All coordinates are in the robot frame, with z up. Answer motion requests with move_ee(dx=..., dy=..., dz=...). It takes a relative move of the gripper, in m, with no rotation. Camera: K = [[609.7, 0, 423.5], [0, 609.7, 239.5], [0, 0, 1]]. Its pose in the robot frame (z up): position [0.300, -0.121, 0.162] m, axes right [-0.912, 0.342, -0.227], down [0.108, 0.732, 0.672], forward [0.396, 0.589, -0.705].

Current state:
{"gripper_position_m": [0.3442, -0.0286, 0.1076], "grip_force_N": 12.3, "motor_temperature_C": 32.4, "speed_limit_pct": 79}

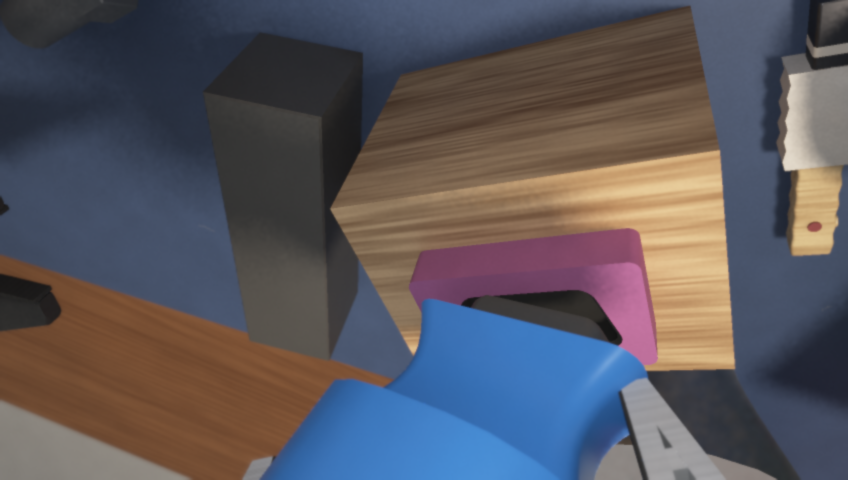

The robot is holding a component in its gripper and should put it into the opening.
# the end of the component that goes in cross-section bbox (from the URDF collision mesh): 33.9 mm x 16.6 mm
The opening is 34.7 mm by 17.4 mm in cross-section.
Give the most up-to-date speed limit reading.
79%
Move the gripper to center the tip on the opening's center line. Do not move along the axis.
move_ee(dx=0.0053, dy=0.0082, dz=0.0000)
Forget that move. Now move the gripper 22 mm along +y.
move_ee(dx=0.0000, dy=0.0220, dz=0.0000)
